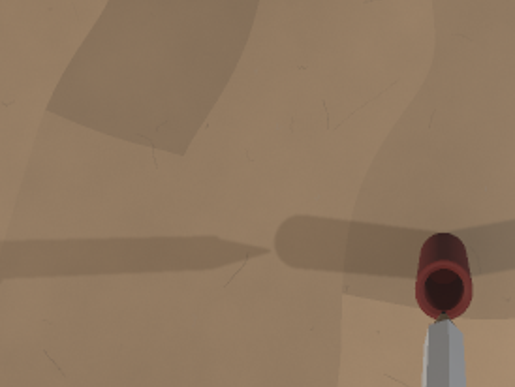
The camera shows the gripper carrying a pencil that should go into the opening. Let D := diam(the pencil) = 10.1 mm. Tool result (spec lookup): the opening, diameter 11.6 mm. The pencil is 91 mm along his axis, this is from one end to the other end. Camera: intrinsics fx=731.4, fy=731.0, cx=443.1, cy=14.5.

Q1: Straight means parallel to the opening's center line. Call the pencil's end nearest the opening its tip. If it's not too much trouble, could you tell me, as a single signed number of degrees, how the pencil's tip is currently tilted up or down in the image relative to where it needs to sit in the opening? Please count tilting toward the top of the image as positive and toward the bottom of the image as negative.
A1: +8°
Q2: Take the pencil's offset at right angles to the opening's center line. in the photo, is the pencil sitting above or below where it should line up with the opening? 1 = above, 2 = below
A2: 2
